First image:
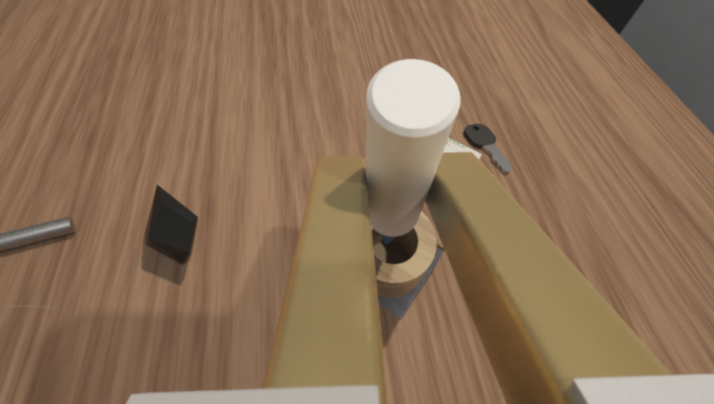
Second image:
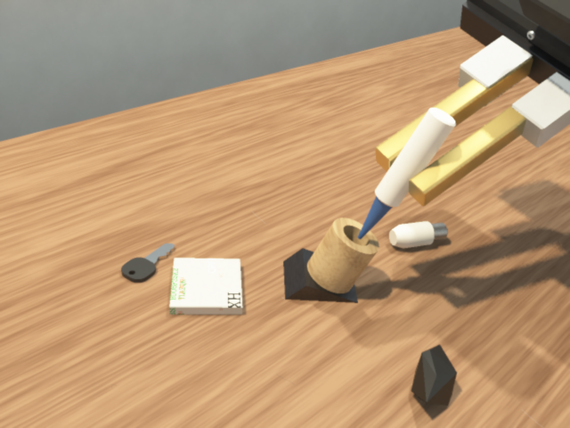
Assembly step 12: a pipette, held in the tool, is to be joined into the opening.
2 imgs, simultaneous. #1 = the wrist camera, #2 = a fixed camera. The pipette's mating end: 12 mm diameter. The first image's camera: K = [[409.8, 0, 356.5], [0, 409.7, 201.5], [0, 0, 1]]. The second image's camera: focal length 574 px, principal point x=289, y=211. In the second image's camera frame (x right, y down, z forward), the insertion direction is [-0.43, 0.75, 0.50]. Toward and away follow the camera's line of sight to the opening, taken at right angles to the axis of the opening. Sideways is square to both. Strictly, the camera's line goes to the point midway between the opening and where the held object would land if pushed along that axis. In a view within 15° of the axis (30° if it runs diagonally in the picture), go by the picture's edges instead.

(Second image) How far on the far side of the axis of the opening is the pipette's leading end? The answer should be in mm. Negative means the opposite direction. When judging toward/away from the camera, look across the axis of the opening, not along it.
-0.9
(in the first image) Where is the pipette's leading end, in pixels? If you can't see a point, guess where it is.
x=386, y=241
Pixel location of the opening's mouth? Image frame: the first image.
x=393, y=240
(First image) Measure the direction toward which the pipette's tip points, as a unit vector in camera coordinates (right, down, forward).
[0.02, 0.37, 0.93]
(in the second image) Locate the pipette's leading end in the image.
x=359, y=238
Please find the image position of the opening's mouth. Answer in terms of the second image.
x=356, y=235
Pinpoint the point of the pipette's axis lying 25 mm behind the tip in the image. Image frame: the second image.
x=381, y=206
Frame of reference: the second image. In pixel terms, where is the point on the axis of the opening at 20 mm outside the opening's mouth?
x=373, y=210
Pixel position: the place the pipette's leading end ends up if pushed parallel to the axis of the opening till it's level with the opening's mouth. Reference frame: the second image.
x=359, y=238
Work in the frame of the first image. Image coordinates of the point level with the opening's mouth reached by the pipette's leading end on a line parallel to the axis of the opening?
x=386, y=241
